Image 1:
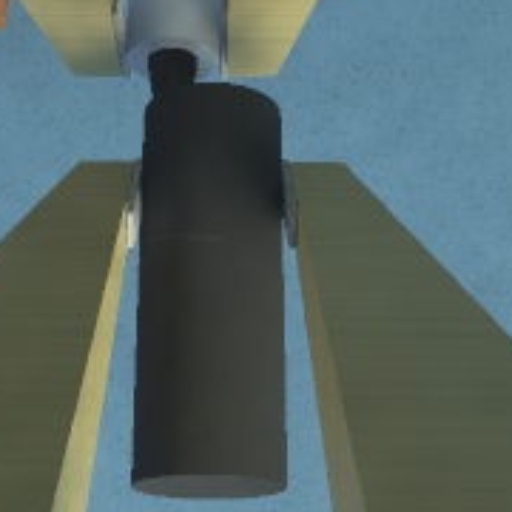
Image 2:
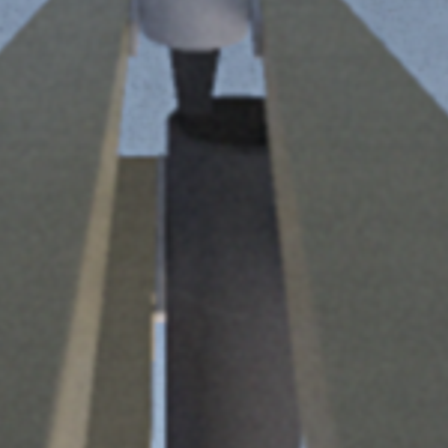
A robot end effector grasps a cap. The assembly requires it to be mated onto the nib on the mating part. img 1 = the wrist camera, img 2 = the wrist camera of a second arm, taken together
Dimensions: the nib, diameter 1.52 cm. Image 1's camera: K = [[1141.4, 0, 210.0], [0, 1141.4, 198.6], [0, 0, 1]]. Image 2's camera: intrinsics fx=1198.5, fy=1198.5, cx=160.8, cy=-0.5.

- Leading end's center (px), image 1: [212, 114]
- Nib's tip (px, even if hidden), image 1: [171, 125]
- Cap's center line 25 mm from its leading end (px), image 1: [211, 281]
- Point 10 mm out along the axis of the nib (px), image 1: [169, 188]
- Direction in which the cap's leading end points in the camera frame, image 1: [0.01, -0.92, 0.39]
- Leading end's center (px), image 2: [240, 121]
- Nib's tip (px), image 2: [194, 108]
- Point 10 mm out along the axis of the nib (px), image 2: [193, 177]
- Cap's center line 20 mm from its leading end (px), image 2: [237, 259]
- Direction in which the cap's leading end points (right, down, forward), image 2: [0.00, -0.96, -0.30]
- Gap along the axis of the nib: 0.2 mm
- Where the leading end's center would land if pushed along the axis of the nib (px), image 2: [240, 119]
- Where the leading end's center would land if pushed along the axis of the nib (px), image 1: [212, 113]

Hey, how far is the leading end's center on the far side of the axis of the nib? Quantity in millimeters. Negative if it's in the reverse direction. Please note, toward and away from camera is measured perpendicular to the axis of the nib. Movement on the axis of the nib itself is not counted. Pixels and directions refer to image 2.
-3.6

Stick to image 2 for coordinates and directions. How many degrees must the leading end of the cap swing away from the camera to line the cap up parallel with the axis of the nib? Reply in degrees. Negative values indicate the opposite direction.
0

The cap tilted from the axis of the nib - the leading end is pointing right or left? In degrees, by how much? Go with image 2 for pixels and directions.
0 degrees

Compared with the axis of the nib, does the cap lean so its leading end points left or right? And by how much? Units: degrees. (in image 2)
0 degrees

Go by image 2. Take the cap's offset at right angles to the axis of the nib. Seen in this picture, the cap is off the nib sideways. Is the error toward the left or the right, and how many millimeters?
Toward the right, 6.1 mm
